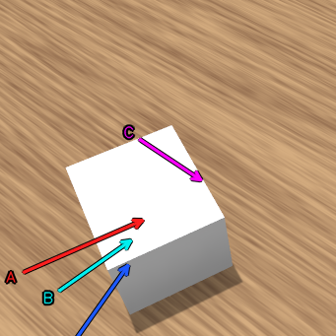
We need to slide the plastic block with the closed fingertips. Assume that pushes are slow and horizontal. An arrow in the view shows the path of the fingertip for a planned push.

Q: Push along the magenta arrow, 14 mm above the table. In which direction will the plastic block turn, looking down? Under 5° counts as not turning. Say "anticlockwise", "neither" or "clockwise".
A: clockwise
